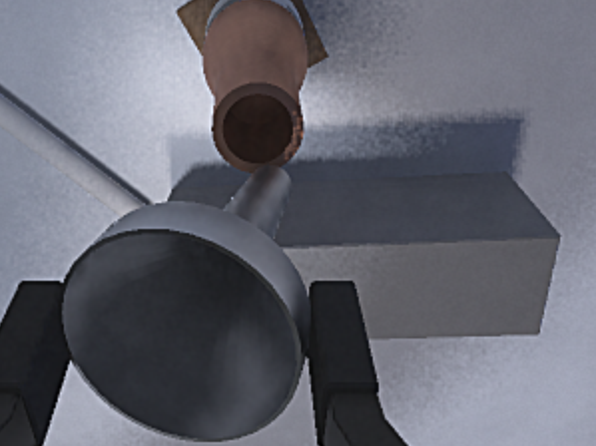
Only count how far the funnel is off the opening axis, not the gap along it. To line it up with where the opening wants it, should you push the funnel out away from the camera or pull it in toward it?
Pull in
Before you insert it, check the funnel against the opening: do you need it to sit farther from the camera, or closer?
Closer
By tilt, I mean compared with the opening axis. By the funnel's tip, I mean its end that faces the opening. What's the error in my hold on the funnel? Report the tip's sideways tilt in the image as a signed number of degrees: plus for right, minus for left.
13.6°
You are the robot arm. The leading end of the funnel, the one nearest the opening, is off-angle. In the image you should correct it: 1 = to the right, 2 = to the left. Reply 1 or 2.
2
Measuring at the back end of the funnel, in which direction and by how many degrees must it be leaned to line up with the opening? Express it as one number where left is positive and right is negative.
-13.6°
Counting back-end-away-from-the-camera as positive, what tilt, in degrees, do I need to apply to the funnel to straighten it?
6.1 degrees
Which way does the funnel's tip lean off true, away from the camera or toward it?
Away
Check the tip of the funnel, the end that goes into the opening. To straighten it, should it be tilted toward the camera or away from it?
Toward the camera
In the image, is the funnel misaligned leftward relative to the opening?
No
